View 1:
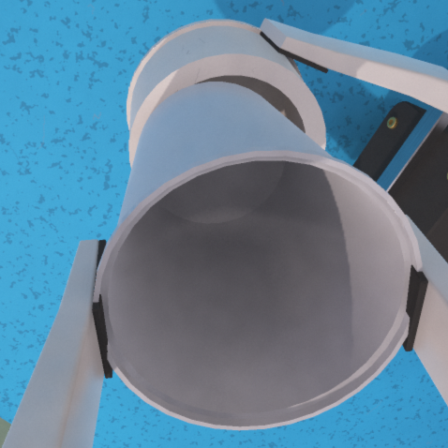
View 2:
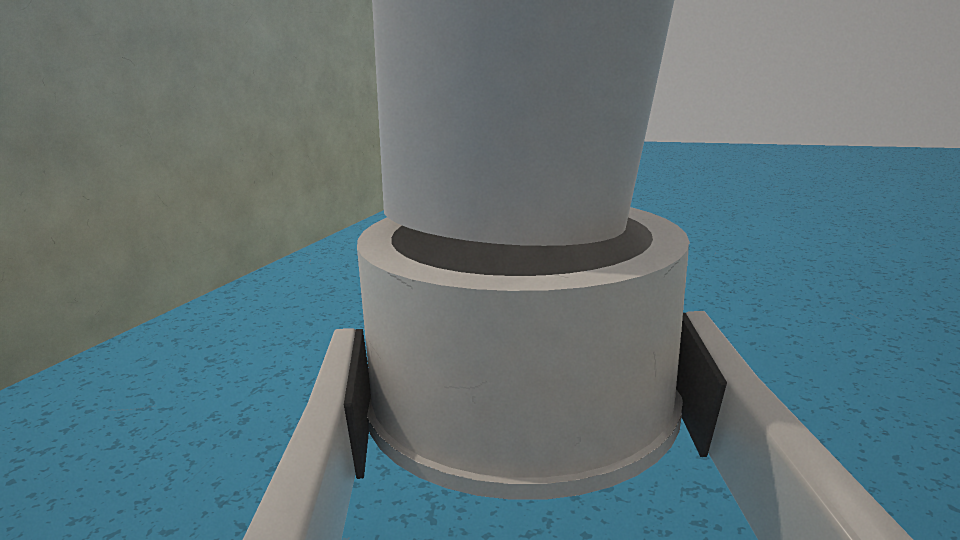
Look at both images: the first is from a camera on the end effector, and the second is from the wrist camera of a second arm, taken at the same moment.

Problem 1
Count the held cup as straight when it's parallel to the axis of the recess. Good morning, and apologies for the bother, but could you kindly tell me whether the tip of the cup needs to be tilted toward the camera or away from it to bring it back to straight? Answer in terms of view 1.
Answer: Toward
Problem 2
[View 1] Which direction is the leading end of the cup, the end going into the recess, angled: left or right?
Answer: left
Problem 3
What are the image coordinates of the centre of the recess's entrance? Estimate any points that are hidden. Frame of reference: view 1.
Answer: x=228, y=151
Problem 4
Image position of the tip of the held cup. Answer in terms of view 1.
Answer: x=213, y=156
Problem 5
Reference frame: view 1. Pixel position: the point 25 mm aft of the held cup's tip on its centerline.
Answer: x=223, y=190
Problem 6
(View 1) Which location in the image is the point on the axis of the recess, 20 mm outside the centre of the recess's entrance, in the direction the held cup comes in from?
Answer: x=237, y=182
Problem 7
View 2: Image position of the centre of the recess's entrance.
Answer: x=520, y=232
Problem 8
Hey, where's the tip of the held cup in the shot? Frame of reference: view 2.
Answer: x=504, y=214
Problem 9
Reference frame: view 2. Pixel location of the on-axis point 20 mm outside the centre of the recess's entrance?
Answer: x=519, y=124
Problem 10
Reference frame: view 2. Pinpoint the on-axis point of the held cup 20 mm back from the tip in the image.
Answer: x=512, y=108
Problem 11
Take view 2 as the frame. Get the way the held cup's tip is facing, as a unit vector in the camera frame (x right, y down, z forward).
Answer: [-0.06, 0.96, 0.29]
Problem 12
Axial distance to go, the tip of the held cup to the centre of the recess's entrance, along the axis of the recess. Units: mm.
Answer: 2.4 mm
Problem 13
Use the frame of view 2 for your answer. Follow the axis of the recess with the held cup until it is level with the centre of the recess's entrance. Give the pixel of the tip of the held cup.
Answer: x=504, y=227
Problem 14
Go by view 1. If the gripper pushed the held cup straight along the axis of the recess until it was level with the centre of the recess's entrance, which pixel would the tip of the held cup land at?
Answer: x=212, y=153
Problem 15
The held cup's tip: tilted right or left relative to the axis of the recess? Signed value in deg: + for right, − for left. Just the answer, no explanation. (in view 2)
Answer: -5
